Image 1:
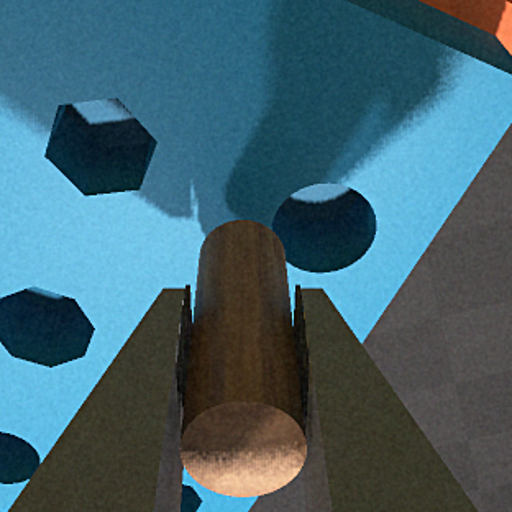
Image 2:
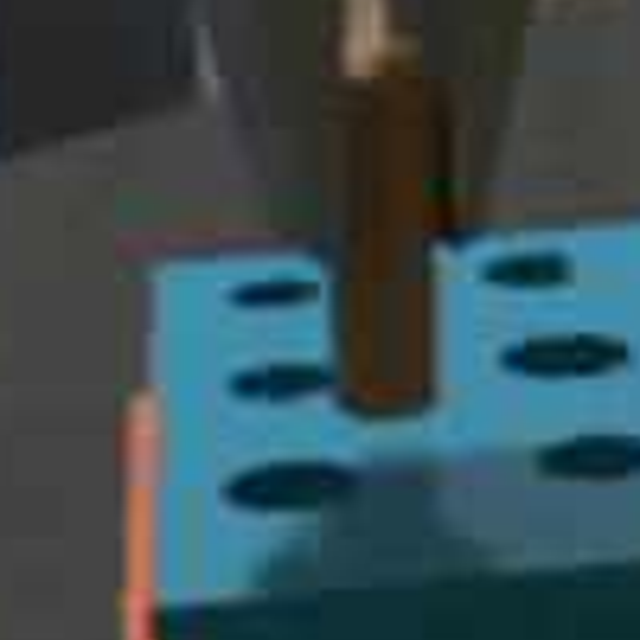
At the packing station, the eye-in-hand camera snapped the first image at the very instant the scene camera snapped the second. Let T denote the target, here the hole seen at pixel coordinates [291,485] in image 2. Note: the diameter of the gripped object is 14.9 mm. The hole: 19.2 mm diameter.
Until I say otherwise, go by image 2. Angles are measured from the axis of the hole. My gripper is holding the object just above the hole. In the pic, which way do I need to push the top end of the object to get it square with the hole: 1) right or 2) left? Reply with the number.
2
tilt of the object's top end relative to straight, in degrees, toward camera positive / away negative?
+6°
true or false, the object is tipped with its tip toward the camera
false
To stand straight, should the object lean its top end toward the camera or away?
away
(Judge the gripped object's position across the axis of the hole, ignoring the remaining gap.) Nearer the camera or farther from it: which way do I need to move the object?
Nearer the camera.
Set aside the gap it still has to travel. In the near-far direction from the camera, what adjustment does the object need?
Move it nearer the camera.
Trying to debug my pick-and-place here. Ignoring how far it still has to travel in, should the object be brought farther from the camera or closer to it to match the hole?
Closer
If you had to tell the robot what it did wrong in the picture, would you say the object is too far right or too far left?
I'd say it's too far right.
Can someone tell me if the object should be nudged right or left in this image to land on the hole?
It should be nudged left.
